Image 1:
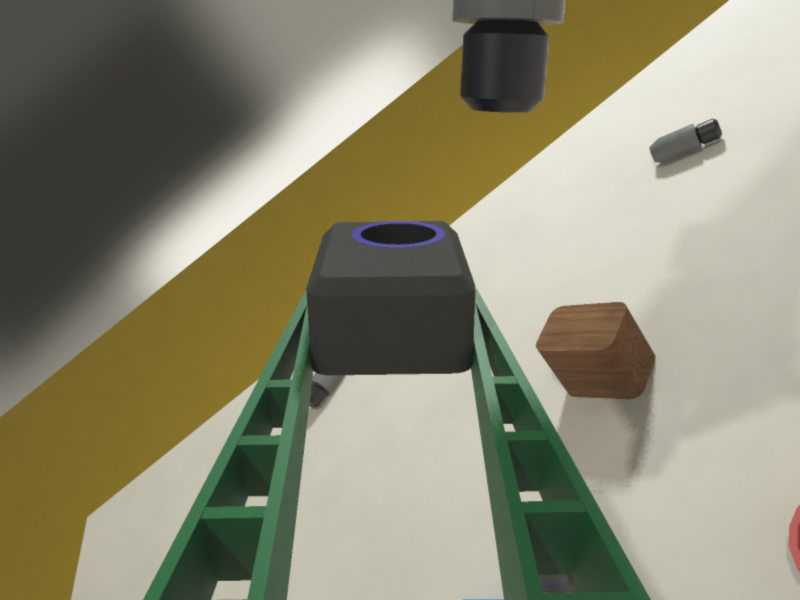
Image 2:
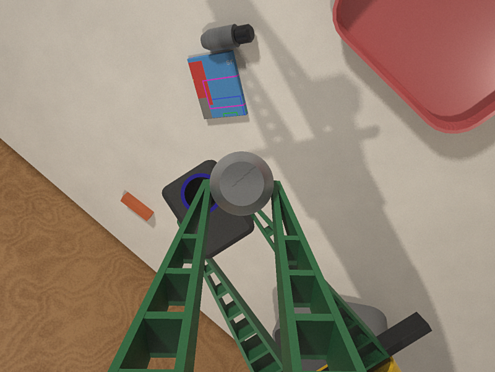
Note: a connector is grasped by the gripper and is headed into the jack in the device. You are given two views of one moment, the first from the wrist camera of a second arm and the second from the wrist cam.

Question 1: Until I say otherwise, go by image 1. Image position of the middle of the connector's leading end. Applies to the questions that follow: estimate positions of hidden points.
(500, 110)
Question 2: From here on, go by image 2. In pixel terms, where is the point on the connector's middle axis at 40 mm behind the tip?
(241, 183)
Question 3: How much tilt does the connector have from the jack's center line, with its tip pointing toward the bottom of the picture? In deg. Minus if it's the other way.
3
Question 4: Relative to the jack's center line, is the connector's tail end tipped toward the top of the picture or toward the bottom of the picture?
up
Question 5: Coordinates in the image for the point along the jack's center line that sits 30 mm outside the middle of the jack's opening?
(193, 201)
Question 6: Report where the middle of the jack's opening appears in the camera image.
(201, 193)
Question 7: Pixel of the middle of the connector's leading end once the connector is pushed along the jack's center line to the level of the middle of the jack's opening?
(241, 179)
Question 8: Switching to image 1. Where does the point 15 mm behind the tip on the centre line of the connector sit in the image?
(507, 15)
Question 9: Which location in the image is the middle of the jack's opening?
(398, 233)
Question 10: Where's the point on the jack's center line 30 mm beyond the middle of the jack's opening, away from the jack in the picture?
(396, 65)
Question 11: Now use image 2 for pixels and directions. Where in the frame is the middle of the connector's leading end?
(241, 183)
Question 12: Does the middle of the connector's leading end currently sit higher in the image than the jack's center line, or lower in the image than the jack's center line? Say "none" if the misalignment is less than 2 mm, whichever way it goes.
higher
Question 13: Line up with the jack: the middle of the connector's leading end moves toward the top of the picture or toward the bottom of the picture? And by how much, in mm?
down, 6 mm
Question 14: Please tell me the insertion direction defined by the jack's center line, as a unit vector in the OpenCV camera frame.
[-0.01, -0.07, 1.00]
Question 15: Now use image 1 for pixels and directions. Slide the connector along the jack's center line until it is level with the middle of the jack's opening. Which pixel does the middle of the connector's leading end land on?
(494, 238)
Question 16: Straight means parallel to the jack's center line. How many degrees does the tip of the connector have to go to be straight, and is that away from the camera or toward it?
3°, away from the camera
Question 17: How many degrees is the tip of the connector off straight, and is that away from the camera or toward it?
3°, toward the camera
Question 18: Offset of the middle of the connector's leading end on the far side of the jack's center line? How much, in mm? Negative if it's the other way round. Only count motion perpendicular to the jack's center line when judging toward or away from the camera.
-3
